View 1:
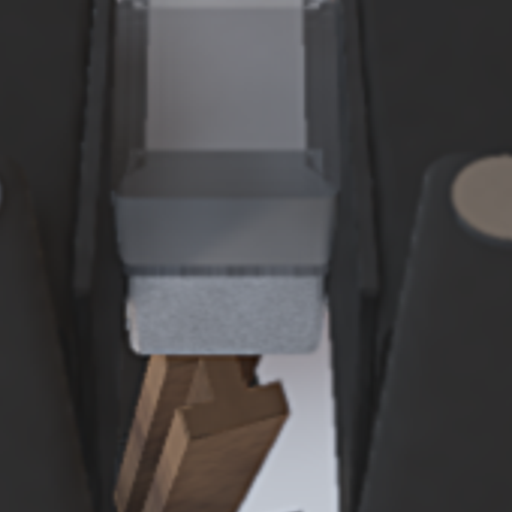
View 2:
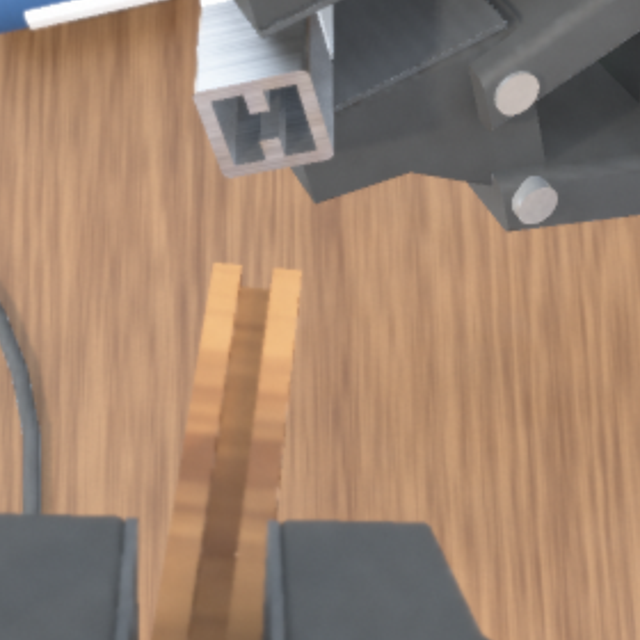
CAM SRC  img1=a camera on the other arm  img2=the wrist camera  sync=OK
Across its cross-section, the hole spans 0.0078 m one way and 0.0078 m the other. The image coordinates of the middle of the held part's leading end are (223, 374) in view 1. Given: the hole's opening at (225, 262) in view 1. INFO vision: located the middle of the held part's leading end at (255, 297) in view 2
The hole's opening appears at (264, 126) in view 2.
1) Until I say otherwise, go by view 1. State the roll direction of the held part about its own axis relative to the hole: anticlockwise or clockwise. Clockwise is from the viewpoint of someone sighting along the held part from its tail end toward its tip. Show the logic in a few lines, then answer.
Across its tip, its midline runs from (171, 388) to (275, 359)
Matched to the hole, that would run from (169, 372) to (278, 375)
So it's rolled about 17° clockwise
So: Clockwise
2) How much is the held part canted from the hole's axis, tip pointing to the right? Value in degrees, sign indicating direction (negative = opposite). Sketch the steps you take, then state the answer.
Tip at (223, 374)
30 mm back along its center line: (183, 478)
If it were straight, that would be at (224, 494)
The difference has a component of 40.7 px to the left
At about 12.95 px/mm, that's 40.7 / 12.95 = 3.1 mm
Its tail end leans asin(3.1 / 30) = 6° that way, so its tip points to the right
So: +6
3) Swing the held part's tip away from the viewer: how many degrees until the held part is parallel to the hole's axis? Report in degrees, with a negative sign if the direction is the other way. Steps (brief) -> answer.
Tip at (223, 374)
30 mm back along its center line: (183, 478)
If it were straight, that would be at (224, 494)
The difference has a component of 15.4 px away from the viewer
At about 13.08 px/mm, that's 15.4 / 13.08 = 1.2 mm
Its tail end leans asin(1.2 / 30) = 2° that way, so its tip points toward the viewer
So: +2
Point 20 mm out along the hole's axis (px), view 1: (225, 372)
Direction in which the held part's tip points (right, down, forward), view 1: [0.10, -0.46, -0.88]
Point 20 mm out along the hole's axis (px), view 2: (259, 289)
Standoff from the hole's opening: 21.0 mm
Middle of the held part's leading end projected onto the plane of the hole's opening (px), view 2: (261, 125)
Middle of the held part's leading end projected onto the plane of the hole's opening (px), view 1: (223, 258)
